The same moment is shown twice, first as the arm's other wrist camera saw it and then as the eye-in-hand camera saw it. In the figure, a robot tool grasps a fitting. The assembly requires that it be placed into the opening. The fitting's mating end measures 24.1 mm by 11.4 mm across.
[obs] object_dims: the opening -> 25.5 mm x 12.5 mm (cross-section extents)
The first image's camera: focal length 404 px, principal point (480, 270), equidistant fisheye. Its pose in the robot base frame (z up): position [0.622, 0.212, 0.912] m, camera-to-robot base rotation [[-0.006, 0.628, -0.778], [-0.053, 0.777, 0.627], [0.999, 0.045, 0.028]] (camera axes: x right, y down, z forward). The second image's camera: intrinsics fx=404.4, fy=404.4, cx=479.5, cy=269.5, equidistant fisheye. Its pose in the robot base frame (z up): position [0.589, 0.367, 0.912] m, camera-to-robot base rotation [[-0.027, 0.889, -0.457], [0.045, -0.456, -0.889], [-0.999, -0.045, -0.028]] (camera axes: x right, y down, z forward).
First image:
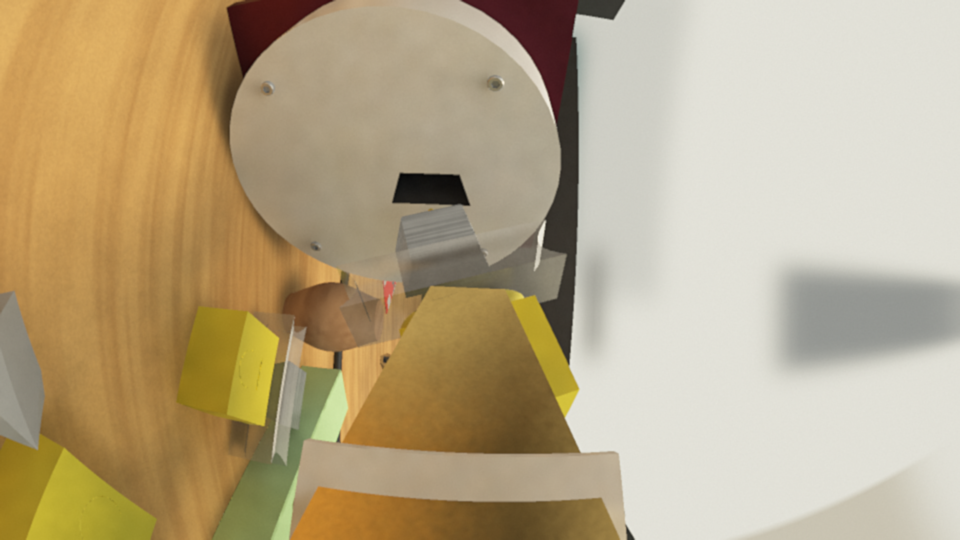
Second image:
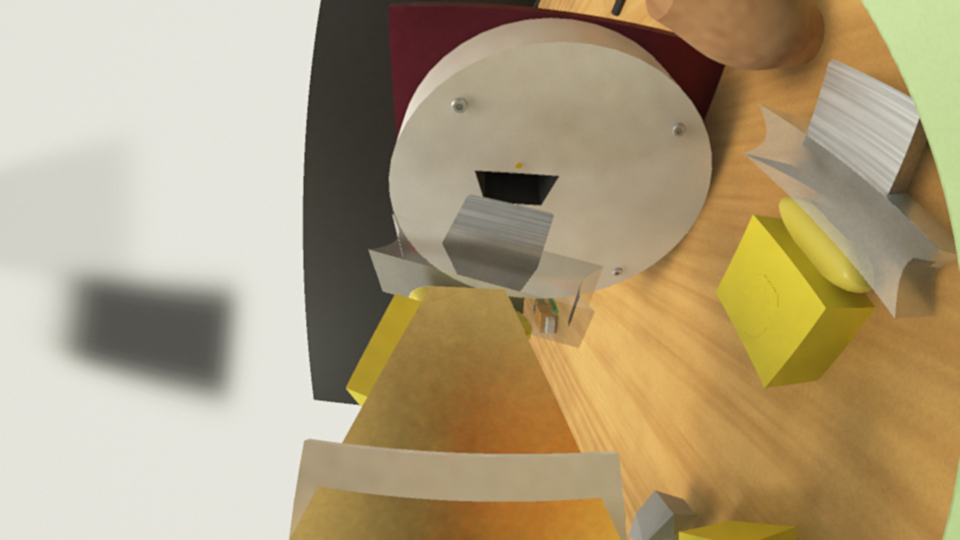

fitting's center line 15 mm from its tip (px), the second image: (493, 257)
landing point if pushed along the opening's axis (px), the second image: (508, 185)
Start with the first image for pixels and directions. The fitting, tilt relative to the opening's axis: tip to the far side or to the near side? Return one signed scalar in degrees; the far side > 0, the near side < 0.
6
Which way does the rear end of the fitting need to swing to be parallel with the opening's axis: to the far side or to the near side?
far side
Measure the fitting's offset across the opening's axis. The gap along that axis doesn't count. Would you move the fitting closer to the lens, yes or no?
Yes
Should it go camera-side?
Yes.
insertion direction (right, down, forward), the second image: [0.02, -0.78, 0.63]
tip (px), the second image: (510, 217)
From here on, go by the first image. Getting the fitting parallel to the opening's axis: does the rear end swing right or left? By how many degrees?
left, 17 degrees
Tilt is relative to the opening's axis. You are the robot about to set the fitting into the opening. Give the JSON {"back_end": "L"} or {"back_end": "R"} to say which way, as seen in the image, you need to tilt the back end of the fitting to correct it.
{"back_end": "L"}
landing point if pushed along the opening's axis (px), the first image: (437, 192)
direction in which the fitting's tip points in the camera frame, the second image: [0.32, -0.75, 0.57]
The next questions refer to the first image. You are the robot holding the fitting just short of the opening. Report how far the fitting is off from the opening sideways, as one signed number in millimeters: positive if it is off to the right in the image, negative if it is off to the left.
+2.4 mm
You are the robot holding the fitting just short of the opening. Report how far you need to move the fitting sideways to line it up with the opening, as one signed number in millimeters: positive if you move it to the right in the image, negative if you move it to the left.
-2.4 mm
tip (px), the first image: (432, 224)
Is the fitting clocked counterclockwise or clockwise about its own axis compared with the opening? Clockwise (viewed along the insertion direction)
counterclockwise
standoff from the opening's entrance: 14.3 mm
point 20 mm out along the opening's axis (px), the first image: (422, 235)
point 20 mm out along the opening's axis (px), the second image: (518, 235)
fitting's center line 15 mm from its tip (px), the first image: (445, 261)
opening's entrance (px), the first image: (430, 189)
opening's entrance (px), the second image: (515, 188)
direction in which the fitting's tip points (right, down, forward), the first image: [-0.29, -0.72, 0.63]
